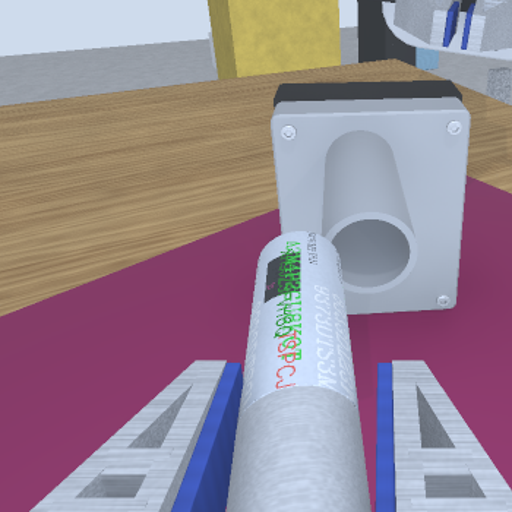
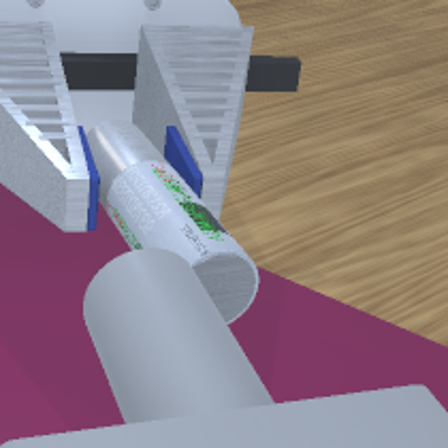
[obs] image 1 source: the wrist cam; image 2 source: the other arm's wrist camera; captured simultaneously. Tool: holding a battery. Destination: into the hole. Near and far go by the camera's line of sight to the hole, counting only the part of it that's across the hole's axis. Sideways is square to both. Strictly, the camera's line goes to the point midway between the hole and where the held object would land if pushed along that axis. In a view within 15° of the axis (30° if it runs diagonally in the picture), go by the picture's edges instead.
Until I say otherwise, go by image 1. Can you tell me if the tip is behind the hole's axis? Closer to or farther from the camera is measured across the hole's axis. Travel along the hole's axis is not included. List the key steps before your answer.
Image 1: tip at (299, 264), hole at (369, 254)
Image 2: tip at (217, 291), hole at (141, 299)
Let g be the gap along the axis, d the offset away from image 1's camera, and s the offset to the right in image 1
s ≈ -15.8 mm
In image 1 it looks 0.5 mm out along the axis: 0.58 g + 0.81 d + 0.1 s = 0.5
In image 2 it looks -5.3 mm out along the axis: 0.62 g - 0.72 d + 0.32 s = -5.3
Solving: g = 1.4 mm, d = 1.6 mm
Final answer: yes

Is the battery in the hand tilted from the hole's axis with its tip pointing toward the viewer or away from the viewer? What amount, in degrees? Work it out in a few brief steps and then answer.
Tip at (299, 264)
50 mm back along its center line: (299, 491)
If it were straight, that would be at (273, 492)
The difference has a component of 1.1 px away from the viewer
At about 4.79 px/mm, that's 1.1 / 4.79 = 0.2 mm
Its back end leans asin(0.2 / 50) = 0° that way
Final answer: 0°

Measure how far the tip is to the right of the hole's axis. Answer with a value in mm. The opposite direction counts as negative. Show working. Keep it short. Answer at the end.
Tip at (299, 264), hole at (369, 254)
Gap along the axis ≈ 1.4 mm
Pushed straight in, it lands at (299, 261)
Its miss has a component of 69.5 px to the left
Scale that way ≈ 4.4 px/mm
Offset = 69.5 / 4.4 = 15.8 mm
Final answer: -15.8

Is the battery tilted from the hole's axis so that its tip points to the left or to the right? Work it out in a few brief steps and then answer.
Tip at (299, 264)
50 mm back along its center line: (299, 491)
If it were straight, that would be at (273, 492)
The difference has a component of 25.9 px to the right
At about 7.64 px/mm, that's 25.9 / 7.64 = 3.4 mm
Its back end leans asin(3.4 / 50) = 4° that way, so its tip points to the left
Final answer: left
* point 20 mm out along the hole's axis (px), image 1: (375, 315)
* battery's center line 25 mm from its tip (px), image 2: (170, 229)
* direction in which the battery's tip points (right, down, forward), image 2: [0.37, 0.42, -0.83]
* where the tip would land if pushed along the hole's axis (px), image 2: (219, 295)
